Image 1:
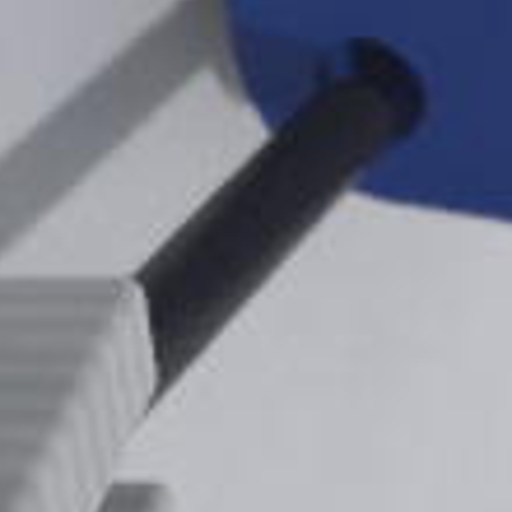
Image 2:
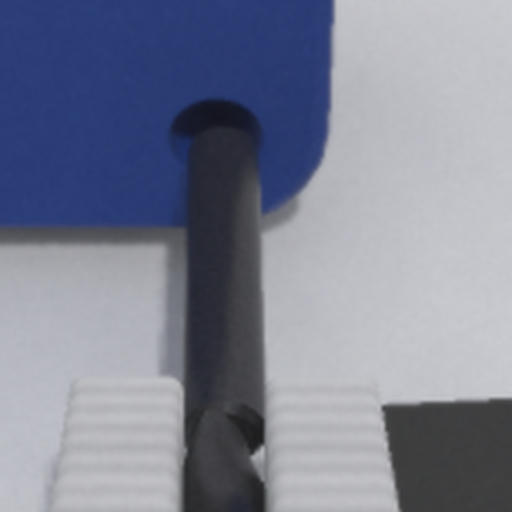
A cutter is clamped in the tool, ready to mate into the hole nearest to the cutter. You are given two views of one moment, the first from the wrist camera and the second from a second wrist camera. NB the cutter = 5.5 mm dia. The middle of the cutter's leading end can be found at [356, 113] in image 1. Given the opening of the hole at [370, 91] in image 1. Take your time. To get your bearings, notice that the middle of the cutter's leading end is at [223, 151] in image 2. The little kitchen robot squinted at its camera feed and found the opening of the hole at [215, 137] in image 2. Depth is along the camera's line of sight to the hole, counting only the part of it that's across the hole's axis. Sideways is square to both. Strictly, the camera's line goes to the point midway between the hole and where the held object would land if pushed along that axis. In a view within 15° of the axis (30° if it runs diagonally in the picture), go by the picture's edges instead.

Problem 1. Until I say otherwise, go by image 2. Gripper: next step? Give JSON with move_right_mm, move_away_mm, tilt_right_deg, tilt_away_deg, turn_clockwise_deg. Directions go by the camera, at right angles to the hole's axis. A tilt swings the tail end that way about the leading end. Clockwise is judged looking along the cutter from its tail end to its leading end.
{"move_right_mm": -0.6, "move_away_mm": -0.1, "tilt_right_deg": 0, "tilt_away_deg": 0, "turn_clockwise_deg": 0}
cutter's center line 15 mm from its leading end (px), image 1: [222, 255]
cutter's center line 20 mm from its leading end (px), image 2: [223, 335]
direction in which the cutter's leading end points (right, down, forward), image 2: [0.00, -0.51, 0.86]
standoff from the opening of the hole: 1.6 mm
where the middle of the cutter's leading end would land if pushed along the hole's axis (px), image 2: [223, 138]
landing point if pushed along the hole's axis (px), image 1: [369, 99]
